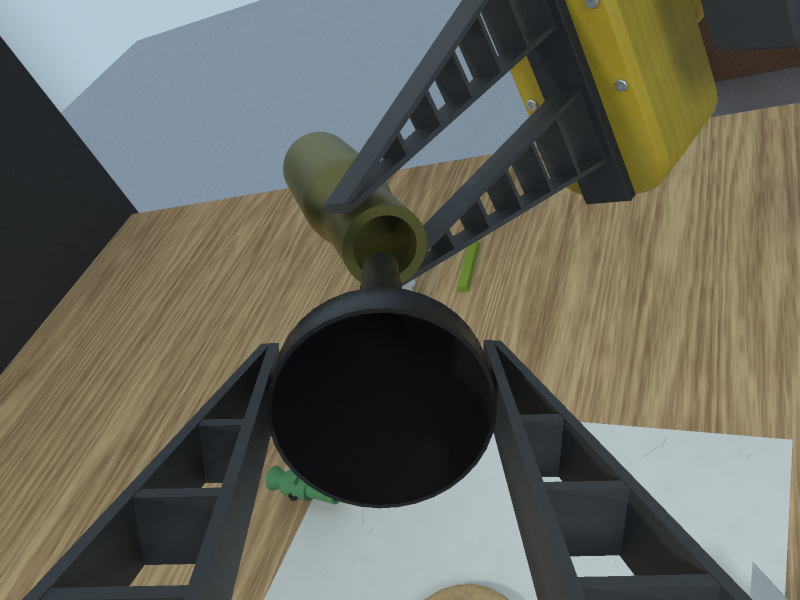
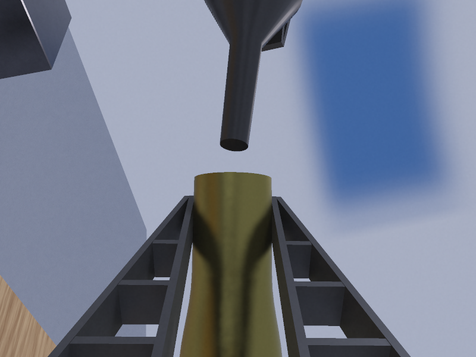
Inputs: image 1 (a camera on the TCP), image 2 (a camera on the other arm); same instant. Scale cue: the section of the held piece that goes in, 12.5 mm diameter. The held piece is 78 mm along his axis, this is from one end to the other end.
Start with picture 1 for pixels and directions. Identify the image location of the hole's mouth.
x=385, y=247

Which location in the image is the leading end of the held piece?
x=380, y=268

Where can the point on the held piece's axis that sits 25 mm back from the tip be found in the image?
x=381, y=302

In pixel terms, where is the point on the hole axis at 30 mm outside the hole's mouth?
x=413, y=280

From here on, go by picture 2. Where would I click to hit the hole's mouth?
x=232, y=178

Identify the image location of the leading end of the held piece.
x=233, y=145

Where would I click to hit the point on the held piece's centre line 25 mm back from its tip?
x=241, y=84

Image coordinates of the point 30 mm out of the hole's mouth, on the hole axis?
x=233, y=92

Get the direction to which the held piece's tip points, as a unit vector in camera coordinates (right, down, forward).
[-0.10, 0.93, -0.36]

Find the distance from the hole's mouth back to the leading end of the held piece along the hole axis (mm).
12.7

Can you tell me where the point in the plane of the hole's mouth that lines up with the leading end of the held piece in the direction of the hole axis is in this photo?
x=233, y=181

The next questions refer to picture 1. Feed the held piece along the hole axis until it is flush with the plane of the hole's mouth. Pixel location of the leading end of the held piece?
x=370, y=255

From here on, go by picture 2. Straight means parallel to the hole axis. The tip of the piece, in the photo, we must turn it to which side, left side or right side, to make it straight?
right

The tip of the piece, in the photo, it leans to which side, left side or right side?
left

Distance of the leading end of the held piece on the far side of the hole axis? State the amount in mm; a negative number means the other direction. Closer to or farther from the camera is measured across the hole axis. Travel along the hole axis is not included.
4.9

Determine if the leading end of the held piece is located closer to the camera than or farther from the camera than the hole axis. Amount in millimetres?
4.9 mm farther

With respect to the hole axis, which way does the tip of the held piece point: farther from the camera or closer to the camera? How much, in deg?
12.2 degrees closer

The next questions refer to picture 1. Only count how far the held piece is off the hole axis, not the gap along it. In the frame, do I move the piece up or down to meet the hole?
up

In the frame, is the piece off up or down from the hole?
down

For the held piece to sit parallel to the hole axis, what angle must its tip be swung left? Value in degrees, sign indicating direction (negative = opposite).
13.4

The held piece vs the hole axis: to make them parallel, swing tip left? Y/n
Yes
